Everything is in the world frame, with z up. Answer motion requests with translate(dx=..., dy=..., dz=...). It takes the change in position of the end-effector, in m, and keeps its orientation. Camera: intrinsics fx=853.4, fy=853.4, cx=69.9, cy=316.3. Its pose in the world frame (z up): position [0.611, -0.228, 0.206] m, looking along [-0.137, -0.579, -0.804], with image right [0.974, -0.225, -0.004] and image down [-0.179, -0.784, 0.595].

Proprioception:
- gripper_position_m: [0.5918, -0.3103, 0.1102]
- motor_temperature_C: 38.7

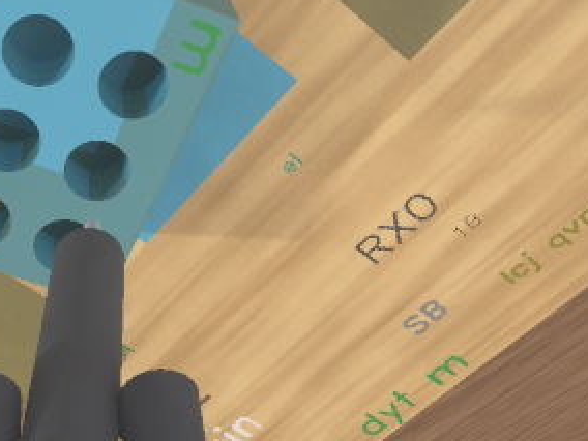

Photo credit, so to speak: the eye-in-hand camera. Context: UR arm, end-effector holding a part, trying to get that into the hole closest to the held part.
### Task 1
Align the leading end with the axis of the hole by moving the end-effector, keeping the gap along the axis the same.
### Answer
translate(dx=0.0014, dy=0.0004, dz=0.0000)
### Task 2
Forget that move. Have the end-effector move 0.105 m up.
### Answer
translate(dx=0.0000, dy=0.0000, dz=0.1050)
